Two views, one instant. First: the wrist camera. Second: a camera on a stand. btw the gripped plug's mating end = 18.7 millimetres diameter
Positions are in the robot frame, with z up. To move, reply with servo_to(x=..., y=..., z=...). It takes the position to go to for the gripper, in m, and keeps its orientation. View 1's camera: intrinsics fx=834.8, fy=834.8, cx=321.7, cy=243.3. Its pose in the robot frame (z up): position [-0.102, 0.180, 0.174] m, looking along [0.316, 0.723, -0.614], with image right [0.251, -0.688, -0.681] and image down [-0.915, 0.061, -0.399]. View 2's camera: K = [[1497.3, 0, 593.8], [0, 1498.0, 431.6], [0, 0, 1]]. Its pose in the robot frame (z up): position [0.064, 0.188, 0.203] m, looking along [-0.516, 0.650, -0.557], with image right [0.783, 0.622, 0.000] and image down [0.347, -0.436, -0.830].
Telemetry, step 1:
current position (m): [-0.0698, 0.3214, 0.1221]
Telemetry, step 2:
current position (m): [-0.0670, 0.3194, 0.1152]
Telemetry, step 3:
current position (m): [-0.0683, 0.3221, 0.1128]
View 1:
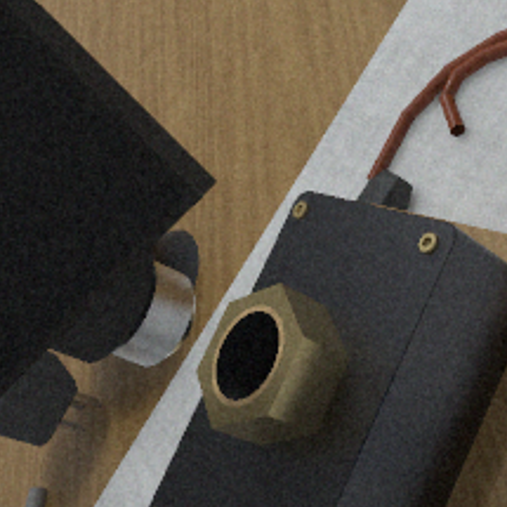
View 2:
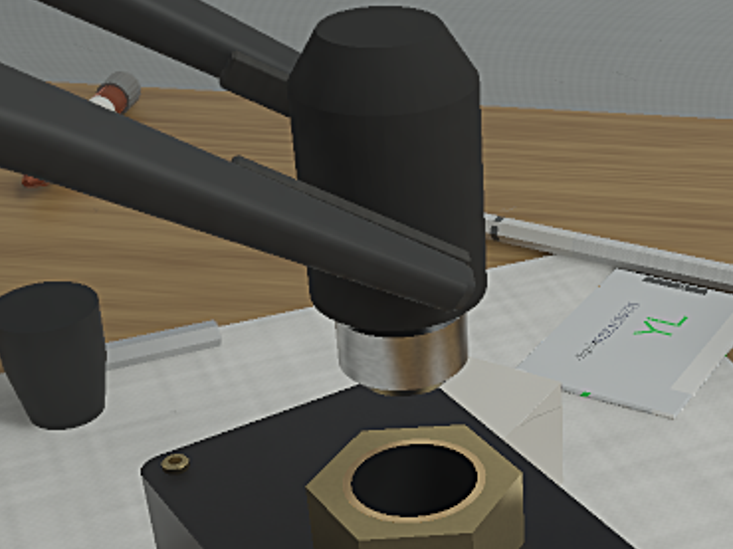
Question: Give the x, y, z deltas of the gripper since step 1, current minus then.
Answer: [0.0015, 0.0007, -0.0093]

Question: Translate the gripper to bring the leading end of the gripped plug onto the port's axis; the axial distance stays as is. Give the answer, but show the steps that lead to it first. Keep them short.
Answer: Now at [-0.0683, 0.3221, 0.1128]
Move by [0.0001, 0.0000, 0.0000]
x: -0.0683 + 0.0001 = -0.0682
y: 0.3221 + 0.0000 = 0.3221
z: 0.1128 + 0.0000 = 0.1128
Answer: servo_to(x=-0.0682, y=0.3221, z=0.1128)

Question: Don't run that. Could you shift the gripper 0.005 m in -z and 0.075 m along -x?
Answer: servo_to(x=-0.1433, y=0.3221, z=0.1078)
